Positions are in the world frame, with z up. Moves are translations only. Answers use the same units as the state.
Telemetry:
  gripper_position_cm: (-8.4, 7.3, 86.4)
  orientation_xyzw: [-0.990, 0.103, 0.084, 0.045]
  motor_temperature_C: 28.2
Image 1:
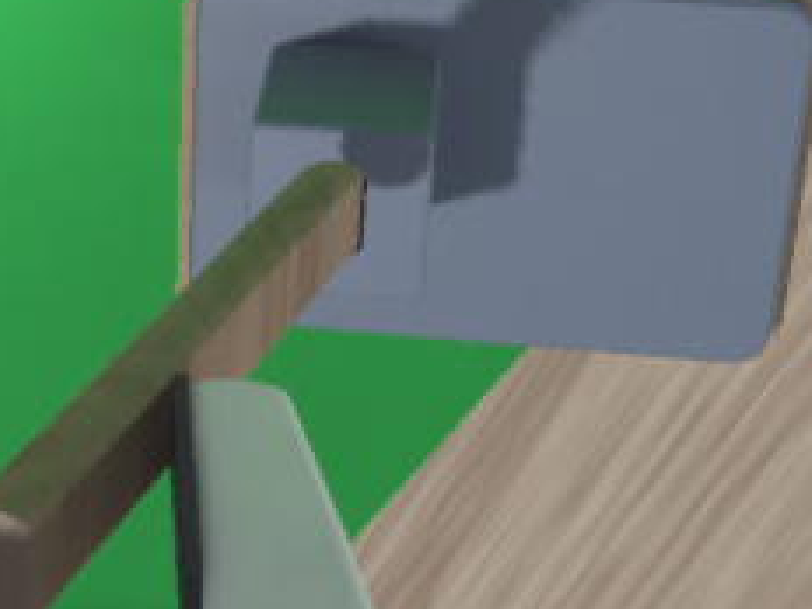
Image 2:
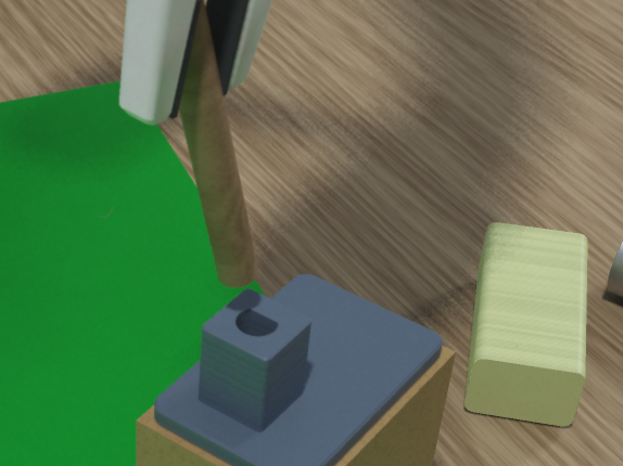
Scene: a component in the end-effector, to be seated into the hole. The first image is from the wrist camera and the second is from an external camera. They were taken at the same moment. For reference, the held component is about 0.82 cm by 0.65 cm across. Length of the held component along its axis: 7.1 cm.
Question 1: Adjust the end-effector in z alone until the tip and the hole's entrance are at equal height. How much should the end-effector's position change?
(0.0, 0.0, -1.0)
